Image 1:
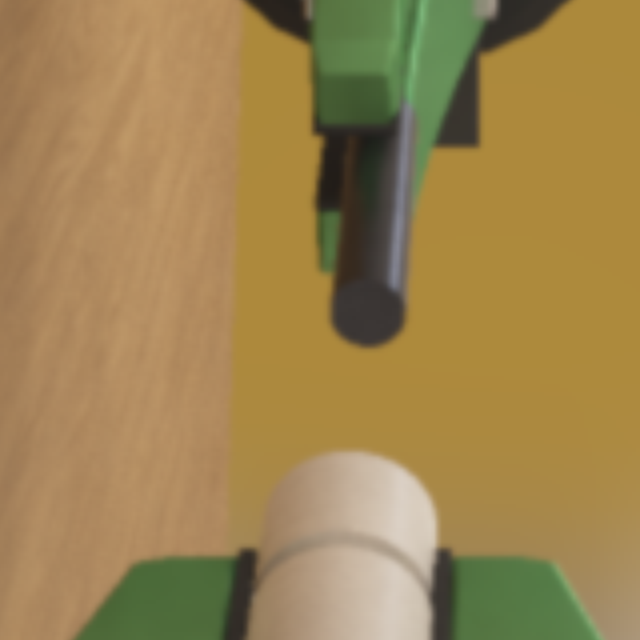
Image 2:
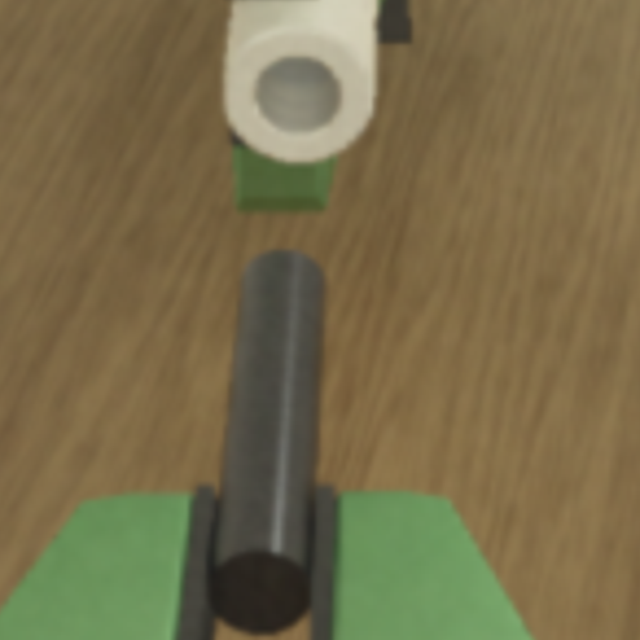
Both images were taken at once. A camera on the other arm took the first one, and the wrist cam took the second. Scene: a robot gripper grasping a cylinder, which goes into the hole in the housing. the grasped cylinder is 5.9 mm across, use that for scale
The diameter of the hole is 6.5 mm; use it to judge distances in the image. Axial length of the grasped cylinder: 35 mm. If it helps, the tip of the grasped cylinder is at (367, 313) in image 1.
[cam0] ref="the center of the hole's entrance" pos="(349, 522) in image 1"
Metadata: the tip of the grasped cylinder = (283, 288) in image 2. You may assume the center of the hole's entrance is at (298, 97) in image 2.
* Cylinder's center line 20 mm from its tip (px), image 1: (377, 200)
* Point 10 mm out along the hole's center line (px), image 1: (356, 445)
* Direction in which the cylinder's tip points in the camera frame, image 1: [0.00, 0.50, -0.86]
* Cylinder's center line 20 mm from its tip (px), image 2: (271, 447)
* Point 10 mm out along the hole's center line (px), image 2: (293, 156)
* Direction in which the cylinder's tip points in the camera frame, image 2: [-0.01, -0.52, 0.86]
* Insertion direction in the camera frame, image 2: [-0.01, -0.52, 0.86]
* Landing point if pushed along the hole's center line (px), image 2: (298, 97)
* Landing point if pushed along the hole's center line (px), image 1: (349, 522)
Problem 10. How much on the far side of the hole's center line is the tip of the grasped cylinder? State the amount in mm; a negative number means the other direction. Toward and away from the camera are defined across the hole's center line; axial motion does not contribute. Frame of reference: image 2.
0.0
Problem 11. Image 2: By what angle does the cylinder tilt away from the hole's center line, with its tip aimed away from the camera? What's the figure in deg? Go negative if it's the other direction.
0
